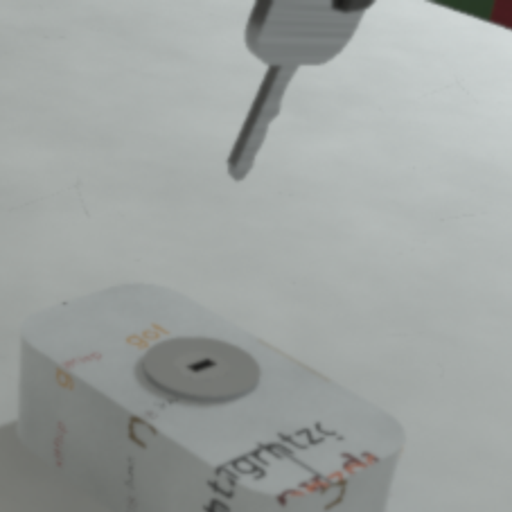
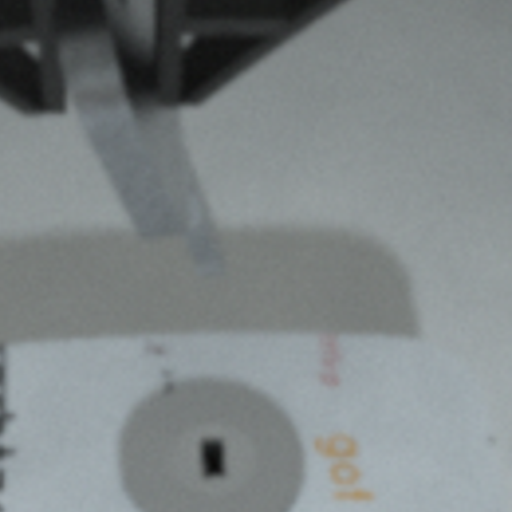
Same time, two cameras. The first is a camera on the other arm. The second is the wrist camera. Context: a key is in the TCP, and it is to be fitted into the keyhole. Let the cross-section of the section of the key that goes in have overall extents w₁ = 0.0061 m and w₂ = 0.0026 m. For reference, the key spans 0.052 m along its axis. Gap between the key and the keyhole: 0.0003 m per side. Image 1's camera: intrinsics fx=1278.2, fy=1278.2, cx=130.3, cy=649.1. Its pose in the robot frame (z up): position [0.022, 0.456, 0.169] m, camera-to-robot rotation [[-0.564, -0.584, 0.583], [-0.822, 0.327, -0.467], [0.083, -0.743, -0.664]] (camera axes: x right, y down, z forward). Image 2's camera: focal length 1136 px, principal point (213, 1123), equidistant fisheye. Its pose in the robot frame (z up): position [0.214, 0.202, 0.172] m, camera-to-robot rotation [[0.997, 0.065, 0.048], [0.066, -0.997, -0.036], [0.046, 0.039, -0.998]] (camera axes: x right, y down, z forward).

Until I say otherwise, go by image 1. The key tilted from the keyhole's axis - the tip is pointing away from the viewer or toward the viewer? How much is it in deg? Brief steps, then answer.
If it were straight, the key would be seen about 69° from end-on
It's seen about 67° from end-on
Its back end leans 69 - 67 = 2° toward the viewer, so its tip points away from the viewer
Answer: Away, 2°
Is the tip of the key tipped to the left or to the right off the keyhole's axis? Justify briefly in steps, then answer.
Tip at (235, 177)
30 mm back along its center line: (301, 29)
If it were straight, that would be at (257, 15)
The difference has a component of 45.6 px to the right
At about 5.47 px/mm, that's 45.6 / 5.47 = 8.3 mm
Its back end leans asin(8.3 / 30) = 16° that way, so its tip points to the left
Answer: Left
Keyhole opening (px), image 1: (201, 365)
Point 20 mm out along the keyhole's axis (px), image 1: (213, 281)
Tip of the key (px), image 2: (214, 270)
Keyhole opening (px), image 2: (212, 457)
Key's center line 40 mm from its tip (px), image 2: (119, 43)
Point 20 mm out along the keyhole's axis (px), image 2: (220, 379)
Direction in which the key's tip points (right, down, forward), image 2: [0.18, -0.21, 0.96]
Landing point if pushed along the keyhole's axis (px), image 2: (199, 460)
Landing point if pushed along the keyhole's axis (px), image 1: (208, 368)
